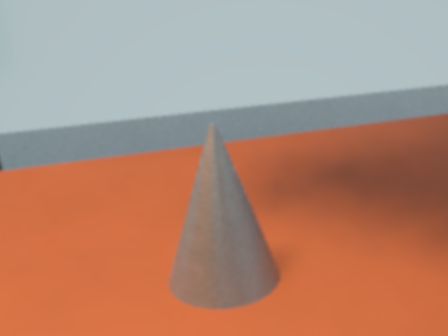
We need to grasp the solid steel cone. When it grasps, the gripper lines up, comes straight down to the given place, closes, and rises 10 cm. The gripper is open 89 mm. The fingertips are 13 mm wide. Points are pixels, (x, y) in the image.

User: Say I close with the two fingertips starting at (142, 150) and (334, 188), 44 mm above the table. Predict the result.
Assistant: It's held firmly, and lifts cleanly.
